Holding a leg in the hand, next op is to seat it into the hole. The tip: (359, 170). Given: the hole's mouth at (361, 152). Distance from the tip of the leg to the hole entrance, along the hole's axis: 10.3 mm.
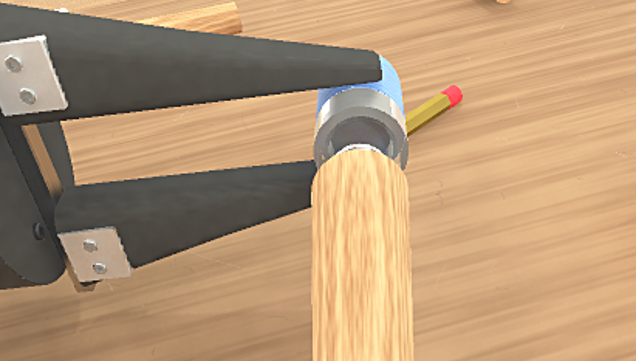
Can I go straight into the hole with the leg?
Yes. It's lined up and straight, so push it straight in.
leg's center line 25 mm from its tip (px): (360, 226)
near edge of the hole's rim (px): (360, 121)
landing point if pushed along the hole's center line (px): (359, 152)
